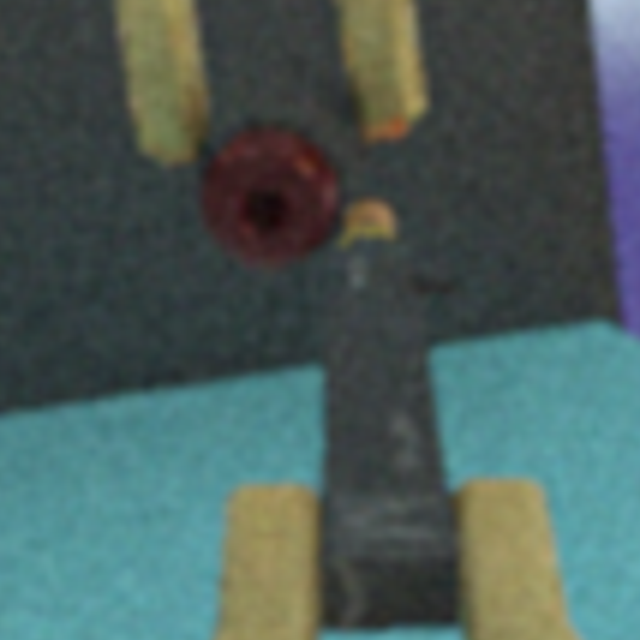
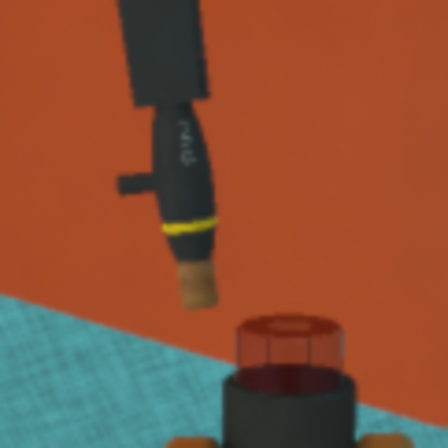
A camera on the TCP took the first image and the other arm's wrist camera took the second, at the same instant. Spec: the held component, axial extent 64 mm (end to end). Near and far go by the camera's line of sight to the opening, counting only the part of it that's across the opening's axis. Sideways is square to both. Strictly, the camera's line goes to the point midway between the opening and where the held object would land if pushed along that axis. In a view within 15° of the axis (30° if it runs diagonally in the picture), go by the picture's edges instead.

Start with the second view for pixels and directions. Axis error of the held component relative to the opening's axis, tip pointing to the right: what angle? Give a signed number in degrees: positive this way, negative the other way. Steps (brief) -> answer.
Tip at (200, 306)
20 mm back along its center line: (174, 118)
If it were straight, that would be at (200, 117)
The difference has a component of 25.6 px to the left
At about 9.74 px/mm, that's 25.6 / 9.74 = 2.6 mm
Its rear end leans asin(2.6 / 20) = 7° that way, so its tip points to the right
Final answer: 7

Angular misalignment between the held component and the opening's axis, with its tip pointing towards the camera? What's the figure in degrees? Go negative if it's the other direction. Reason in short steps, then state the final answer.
If it were straight, the held component would be seen about 77° from end-on
It's seen about 79° from end-on
Its rear end leans 79 - 77 = 2° further from the camera, so its tip points nearer to the camera
Final answer: 2

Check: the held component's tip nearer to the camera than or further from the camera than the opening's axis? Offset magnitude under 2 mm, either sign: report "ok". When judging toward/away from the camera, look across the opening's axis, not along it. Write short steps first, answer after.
The second view: tip at (200, 306), opening at (289, 325)
The first view: tip at (368, 221), opening at (263, 212)
Let g be the gap along the axis, d the offset away from the second view's camera, and s the offset to the right in the second view
s ≈ -9.4 mm
In the second view it looks 2.0 mm out along the axis: 0.97 g + 0.24 d + 0.01 s = 2.0
In the first view it looks -3.0 mm out along the axis: 0.37 g + 0.78 d + 0.51 s = -3.0
Solving: g = 1.8 mm, d = 1.4 mm
Final answer: ok
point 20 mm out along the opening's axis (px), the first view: (224, 297)
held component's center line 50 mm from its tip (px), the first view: (383, 487)
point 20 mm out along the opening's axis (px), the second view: (291, 136)
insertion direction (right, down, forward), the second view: [-0.01, 0.98, 0.21]
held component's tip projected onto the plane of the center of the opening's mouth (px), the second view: (200, 322)
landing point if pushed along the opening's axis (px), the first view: (371, 214)

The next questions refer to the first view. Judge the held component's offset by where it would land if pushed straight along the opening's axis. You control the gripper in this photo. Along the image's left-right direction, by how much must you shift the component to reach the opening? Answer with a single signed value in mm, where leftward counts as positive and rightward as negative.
+8.8 mm

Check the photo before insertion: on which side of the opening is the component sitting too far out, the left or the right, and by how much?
The right, 8.8 mm
